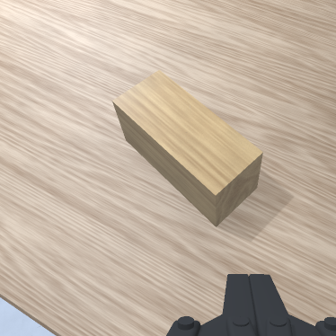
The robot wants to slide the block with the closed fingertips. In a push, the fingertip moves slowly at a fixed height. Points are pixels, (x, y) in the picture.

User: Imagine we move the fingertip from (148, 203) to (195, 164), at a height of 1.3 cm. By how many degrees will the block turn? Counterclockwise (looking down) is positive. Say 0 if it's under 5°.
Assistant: 24

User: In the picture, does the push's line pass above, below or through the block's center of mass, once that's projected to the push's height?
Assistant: Below it

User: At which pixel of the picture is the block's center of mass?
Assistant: (186, 145)

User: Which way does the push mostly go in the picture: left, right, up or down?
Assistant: right
